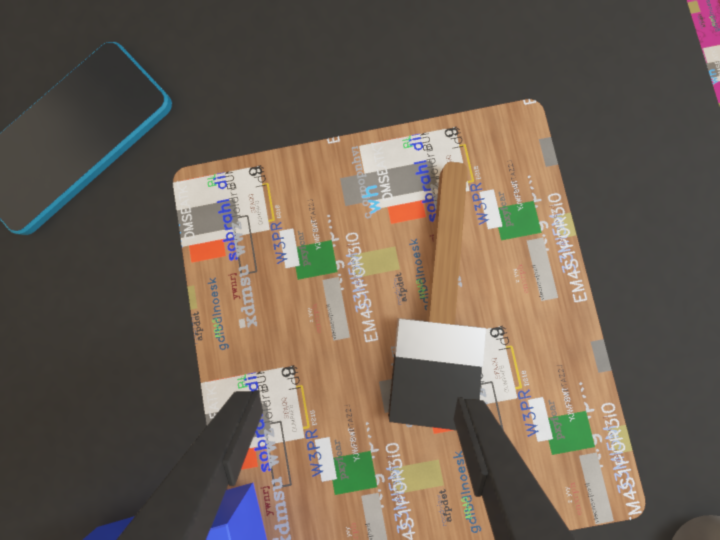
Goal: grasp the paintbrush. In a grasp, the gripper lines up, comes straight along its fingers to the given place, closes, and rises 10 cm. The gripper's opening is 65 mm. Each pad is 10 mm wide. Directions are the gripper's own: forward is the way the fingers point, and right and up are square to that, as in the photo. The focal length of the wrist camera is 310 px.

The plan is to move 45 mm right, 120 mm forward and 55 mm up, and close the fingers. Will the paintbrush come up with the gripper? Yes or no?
No

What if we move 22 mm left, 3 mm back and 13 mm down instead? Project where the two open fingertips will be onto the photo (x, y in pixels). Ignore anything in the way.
(202, 431) and (387, 438)

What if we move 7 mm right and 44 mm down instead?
(292, 482) and (456, 489)

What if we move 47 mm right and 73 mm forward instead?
(389, 296) and (509, 299)

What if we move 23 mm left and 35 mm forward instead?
(235, 335) and (382, 339)
